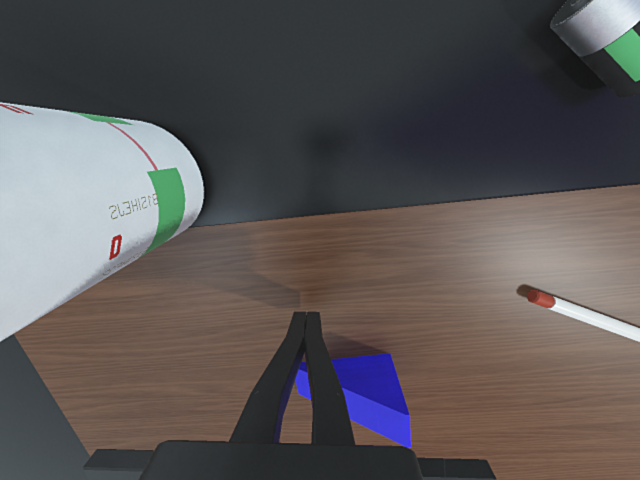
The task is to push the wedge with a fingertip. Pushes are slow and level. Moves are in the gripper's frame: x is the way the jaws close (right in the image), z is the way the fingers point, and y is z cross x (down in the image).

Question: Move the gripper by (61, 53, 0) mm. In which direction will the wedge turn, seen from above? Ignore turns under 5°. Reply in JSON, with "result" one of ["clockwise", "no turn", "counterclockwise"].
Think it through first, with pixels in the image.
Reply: The push goes from (306, 320) to (392, 383).
In the image, it goes mostly right.
The center of mass is at (359, 389).
The push's line passes above the center of mass.
Pushing right, above the center of mass, turns it clockwise.
Answer: {"result": "clockwise"}
